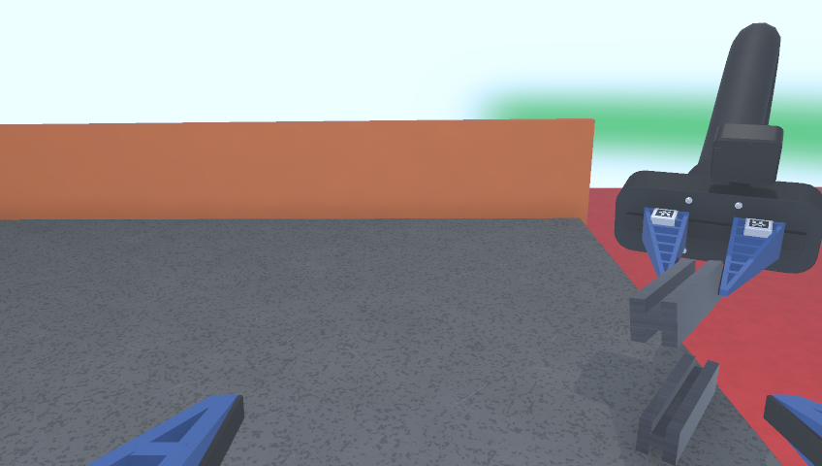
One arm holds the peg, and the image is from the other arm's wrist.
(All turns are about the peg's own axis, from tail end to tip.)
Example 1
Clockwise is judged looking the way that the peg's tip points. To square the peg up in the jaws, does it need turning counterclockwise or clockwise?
Counterclockwise
